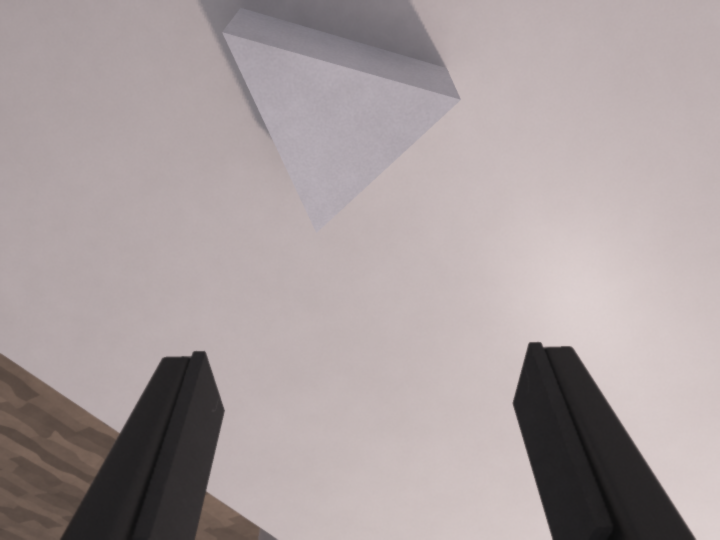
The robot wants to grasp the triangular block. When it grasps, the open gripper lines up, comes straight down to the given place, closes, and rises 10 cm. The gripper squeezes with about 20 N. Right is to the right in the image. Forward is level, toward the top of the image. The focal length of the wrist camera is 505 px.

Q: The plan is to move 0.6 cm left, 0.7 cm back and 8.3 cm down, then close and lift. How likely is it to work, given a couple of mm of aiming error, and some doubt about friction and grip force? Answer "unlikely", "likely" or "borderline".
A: borderline

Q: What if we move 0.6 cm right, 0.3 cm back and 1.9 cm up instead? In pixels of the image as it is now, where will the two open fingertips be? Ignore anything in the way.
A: (232, 496) and (585, 487)

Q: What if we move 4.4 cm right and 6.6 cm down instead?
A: (428, 186) and (618, 181)

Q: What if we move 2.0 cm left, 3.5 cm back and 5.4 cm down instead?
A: (208, 313) and (383, 308)

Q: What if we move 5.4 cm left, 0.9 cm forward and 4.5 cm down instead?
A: (14, 202) and (241, 195)
